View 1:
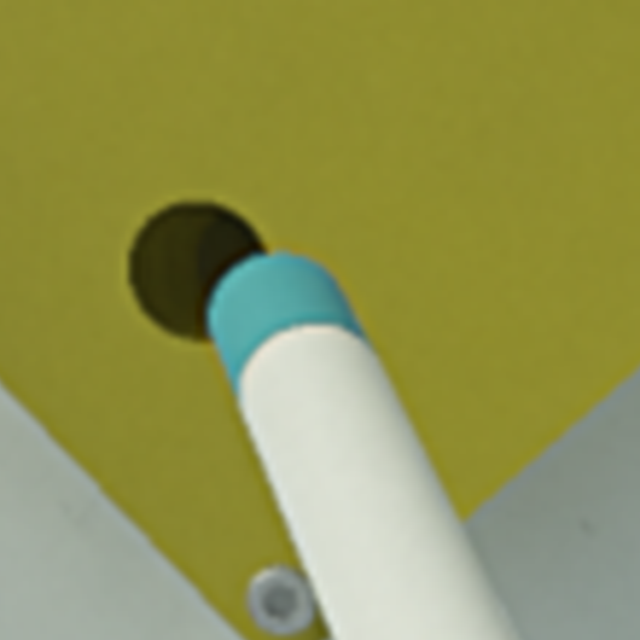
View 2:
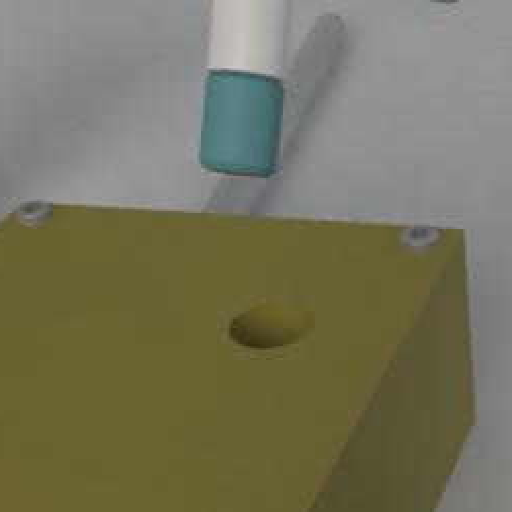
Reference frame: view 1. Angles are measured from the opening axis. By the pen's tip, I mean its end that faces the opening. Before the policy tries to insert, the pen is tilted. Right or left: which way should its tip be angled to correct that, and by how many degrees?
Right, 18 degrees
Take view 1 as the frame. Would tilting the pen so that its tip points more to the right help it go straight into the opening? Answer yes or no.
yes
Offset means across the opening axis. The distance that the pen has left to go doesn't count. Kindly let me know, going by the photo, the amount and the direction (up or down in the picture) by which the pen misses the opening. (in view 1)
Down, 3 mm
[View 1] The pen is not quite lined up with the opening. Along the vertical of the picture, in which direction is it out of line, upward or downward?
Downward
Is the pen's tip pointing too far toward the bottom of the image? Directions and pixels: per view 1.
No
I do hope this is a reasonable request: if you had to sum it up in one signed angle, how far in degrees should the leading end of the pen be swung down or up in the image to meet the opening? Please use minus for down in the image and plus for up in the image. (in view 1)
-25°
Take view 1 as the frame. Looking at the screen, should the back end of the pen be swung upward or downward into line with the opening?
upward
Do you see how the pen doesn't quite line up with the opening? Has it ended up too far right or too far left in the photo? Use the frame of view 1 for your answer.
It's ended up too far right.
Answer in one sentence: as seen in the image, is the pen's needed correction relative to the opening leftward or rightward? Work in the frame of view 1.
Its needed correction is leftward.
